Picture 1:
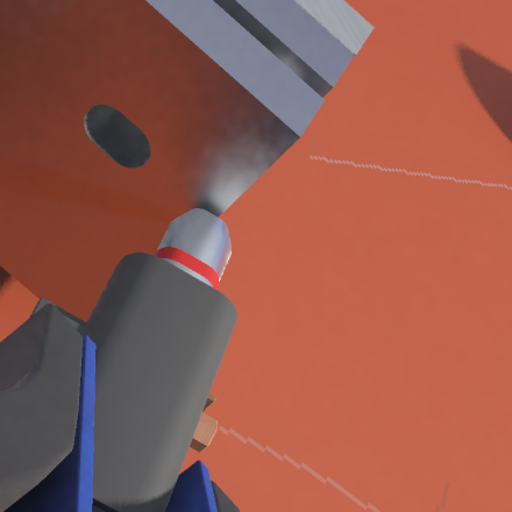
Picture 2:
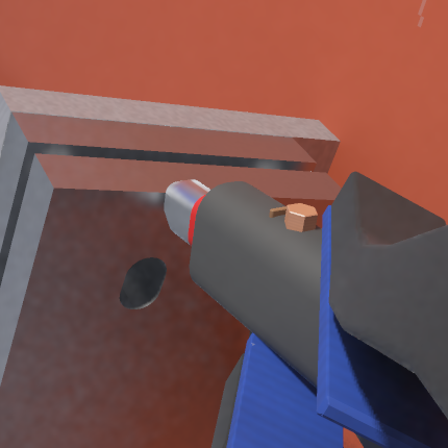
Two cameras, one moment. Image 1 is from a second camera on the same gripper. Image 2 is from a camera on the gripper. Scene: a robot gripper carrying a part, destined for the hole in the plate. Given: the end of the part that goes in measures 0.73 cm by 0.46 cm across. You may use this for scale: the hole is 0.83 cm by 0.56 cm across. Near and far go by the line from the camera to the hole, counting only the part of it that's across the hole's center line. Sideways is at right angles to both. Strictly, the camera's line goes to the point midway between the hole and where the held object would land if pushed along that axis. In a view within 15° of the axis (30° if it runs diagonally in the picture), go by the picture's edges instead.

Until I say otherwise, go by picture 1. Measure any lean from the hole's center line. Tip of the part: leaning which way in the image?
Left
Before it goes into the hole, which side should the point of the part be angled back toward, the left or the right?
It should be angled back toward the right.
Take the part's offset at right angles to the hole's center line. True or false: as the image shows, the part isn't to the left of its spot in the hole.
True
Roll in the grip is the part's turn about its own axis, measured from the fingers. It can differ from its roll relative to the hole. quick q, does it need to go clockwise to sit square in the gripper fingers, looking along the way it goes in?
yes
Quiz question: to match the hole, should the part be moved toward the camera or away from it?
Toward it
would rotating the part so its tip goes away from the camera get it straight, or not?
yes
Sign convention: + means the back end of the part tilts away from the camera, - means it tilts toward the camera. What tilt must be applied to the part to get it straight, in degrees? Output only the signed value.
-7
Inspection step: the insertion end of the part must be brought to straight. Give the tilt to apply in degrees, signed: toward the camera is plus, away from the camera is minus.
-7°
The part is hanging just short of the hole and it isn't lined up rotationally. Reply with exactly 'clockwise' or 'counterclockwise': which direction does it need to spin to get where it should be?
clockwise
